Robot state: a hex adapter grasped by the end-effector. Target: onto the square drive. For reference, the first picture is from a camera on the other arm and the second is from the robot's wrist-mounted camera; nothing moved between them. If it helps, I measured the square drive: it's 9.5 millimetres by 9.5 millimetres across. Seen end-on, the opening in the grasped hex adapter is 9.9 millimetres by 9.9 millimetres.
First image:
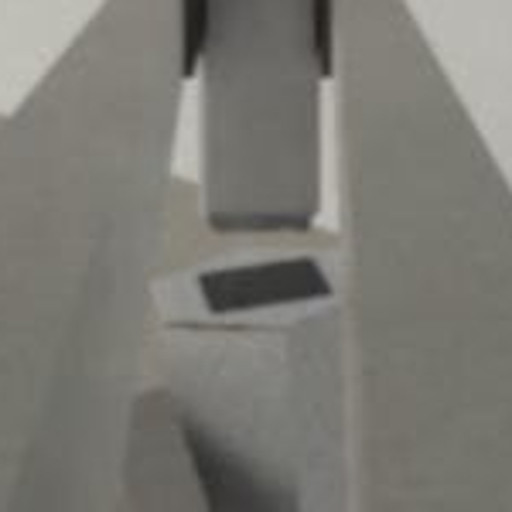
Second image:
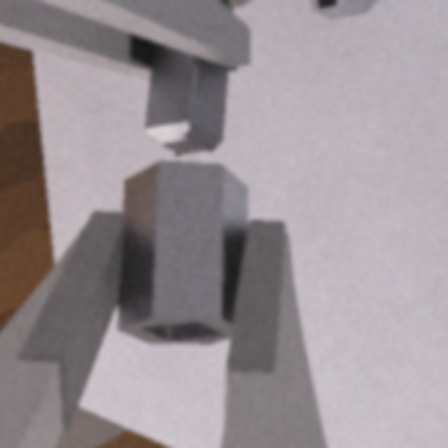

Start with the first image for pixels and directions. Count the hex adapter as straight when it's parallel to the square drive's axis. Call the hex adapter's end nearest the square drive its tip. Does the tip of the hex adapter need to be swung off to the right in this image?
Yes.
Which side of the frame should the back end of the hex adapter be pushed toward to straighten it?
Left
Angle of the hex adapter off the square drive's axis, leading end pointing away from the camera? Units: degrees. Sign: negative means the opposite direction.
+1.2
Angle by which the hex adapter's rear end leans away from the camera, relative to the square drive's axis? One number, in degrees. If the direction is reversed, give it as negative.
-1.2
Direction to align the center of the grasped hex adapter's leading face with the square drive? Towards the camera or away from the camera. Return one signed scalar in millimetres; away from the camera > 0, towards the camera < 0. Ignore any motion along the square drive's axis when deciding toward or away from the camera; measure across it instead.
-1.5
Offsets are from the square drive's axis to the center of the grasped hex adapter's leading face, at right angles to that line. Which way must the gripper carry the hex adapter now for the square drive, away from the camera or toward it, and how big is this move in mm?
Toward the camera, 1.5 mm.
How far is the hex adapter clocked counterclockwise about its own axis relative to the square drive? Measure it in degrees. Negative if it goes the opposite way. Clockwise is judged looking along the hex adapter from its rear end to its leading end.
-10.2
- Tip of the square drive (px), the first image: (260, 219)
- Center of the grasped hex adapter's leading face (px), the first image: (263, 284)
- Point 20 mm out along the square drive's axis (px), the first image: (260, 485)
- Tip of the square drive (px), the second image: (183, 147)
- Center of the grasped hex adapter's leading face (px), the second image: (187, 182)
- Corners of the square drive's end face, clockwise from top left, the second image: (149, 142), (188, 136), (216, 152), (178, 158)
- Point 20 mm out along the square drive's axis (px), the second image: (172, 267)
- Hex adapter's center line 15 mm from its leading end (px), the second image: (184, 271)
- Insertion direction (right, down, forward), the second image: [0.04, -0.96, 0.28]
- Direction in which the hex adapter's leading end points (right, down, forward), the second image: [-0.03, -0.94, 0.33]
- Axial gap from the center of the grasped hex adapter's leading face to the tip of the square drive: 5.5 mm
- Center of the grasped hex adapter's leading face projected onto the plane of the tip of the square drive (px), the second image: (189, 150)
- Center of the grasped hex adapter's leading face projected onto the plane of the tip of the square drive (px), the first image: (263, 213)
